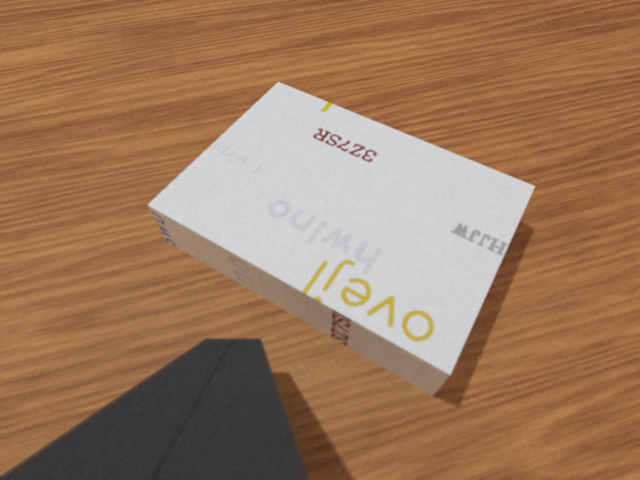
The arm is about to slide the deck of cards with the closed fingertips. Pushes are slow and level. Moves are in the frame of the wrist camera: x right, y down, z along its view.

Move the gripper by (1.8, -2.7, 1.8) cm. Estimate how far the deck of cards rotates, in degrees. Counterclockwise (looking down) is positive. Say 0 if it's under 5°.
0

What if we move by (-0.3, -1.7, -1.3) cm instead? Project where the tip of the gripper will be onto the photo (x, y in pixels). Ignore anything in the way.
(207, 300)
